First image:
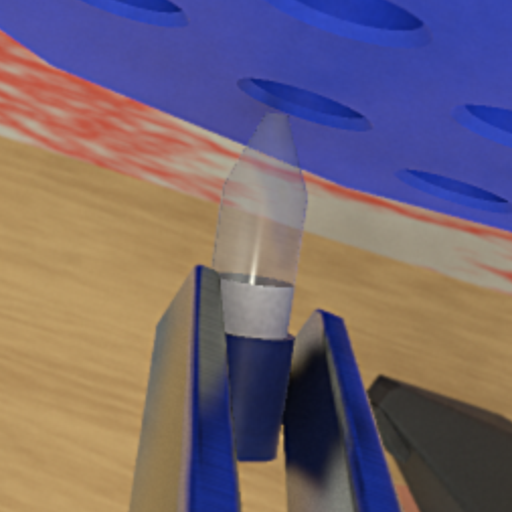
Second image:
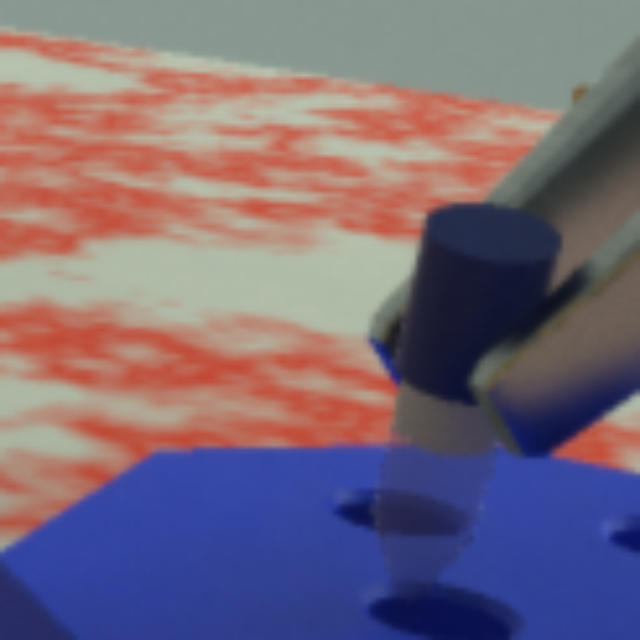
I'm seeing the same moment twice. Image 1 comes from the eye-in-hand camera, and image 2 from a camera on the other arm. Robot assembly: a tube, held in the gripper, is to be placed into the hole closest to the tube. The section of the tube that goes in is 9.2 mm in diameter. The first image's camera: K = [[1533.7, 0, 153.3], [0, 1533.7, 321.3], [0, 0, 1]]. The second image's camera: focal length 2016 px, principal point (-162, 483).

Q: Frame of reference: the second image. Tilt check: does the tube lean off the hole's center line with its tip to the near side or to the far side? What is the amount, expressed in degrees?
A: 15° to the far side

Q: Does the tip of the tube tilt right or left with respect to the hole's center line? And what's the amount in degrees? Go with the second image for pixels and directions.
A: 3° left
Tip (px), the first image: (277, 113)
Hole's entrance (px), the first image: (304, 105)
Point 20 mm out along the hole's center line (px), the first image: (242, 285)
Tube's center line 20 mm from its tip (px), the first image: (249, 298)
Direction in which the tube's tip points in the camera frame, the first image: [0.14, -0.98, -0.14]
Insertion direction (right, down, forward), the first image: [0.33, -0.94, 0.03]
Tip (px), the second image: (407, 592)
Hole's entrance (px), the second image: (440, 611)
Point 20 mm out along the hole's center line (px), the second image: (477, 403)
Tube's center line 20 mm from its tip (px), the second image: (451, 407)
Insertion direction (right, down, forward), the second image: [-0.07, 0.95, 0.32]
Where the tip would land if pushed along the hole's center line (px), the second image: (404, 606)
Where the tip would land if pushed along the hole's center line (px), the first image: (281, 101)

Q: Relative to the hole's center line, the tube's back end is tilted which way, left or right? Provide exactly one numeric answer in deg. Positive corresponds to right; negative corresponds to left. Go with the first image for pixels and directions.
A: +11

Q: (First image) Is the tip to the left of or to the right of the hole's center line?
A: Left

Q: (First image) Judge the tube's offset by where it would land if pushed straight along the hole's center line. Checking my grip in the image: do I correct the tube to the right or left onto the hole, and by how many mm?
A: Right, 2.5 mm
